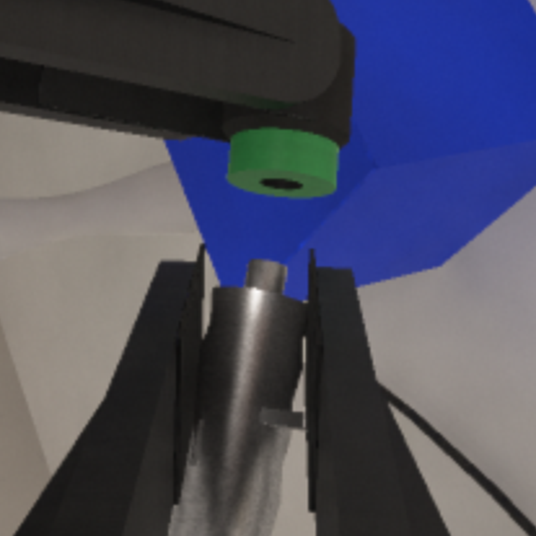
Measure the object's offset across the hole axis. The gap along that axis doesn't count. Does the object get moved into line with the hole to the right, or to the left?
right
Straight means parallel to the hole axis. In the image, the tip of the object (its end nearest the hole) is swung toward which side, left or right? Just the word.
right
